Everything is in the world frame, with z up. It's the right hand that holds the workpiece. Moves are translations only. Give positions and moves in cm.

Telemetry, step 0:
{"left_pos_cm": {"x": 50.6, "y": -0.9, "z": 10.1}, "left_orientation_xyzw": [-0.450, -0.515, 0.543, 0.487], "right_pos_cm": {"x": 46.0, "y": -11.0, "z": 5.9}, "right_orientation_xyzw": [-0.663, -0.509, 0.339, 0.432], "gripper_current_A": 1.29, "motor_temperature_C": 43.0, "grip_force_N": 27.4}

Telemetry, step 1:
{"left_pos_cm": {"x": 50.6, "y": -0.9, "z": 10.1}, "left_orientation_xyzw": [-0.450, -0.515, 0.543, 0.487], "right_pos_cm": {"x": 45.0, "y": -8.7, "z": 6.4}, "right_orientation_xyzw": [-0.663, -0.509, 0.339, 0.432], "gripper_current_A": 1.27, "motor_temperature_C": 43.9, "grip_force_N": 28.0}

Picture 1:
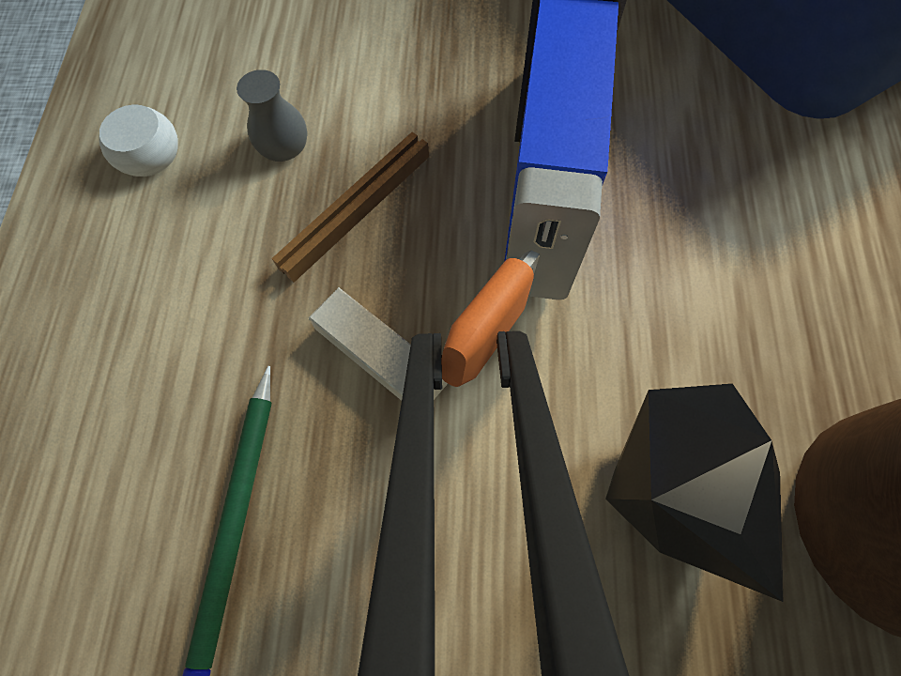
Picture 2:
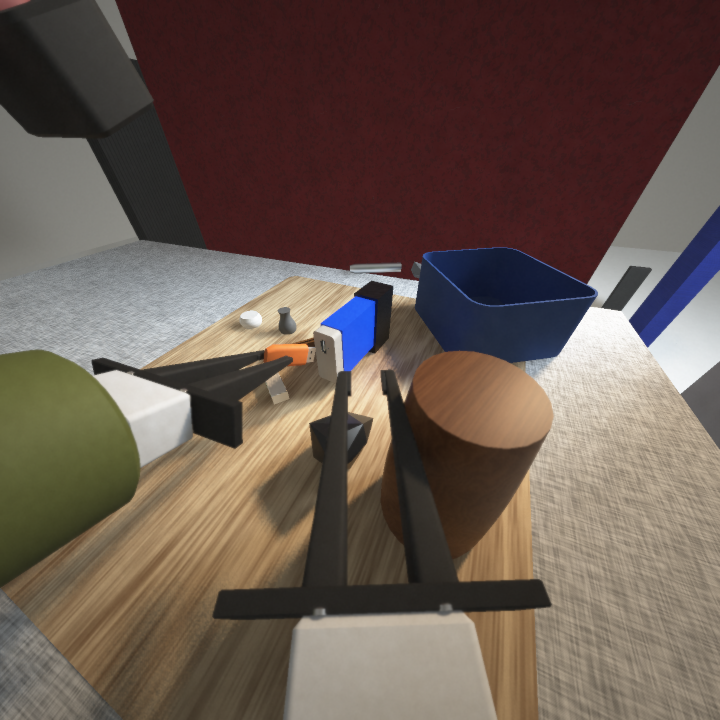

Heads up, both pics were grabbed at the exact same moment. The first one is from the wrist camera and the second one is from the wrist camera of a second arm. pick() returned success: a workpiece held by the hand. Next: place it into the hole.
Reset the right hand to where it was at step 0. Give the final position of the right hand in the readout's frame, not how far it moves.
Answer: {"x": 46.0, "y": -11.0, "z": 5.9}

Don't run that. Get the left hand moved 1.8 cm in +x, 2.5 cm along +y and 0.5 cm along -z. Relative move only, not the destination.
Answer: {"x": 1.8, "y": 2.5, "z": -0.5}
